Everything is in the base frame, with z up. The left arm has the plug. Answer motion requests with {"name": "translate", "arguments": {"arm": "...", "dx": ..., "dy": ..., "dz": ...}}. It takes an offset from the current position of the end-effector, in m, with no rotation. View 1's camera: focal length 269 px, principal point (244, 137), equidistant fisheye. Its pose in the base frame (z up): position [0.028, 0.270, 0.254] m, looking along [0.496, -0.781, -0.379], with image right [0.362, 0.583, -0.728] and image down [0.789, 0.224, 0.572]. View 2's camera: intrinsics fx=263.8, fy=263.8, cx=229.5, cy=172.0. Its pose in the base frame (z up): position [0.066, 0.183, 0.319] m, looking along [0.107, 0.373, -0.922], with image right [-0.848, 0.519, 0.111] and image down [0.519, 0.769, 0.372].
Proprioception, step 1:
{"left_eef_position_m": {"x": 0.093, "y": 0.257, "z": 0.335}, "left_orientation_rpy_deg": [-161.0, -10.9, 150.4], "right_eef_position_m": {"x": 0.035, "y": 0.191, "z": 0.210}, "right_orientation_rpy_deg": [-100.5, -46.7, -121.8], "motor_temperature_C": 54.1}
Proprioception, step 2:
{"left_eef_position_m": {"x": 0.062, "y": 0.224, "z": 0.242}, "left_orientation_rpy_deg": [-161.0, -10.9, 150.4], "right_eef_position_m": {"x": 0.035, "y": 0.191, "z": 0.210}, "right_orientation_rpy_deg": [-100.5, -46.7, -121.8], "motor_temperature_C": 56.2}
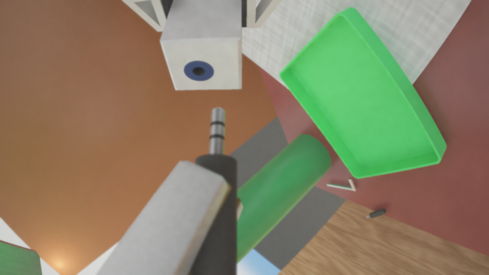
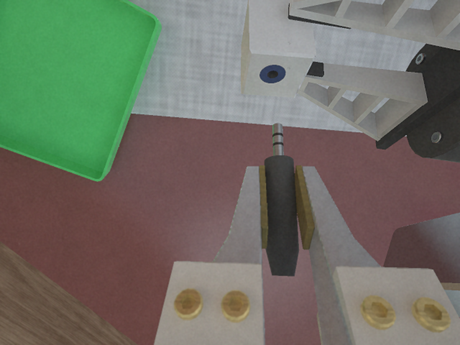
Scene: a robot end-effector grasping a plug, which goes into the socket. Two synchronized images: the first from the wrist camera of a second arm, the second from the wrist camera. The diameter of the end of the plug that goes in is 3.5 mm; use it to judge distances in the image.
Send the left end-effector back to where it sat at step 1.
{"name": "translate", "arguments": {"arm": "left", "dx": 0.031, "dy": 0.033, "dz": 0.093}}
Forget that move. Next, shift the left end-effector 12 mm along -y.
{"name": "translate", "arguments": {"arm": "left", "dx": 0.000, "dy": -0.012, "dz": 0.000}}
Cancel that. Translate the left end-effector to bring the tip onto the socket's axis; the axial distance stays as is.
{"name": "translate", "arguments": {"arm": "left", "dx": 0.000, "dy": -0.006, "dz": 0.005}}
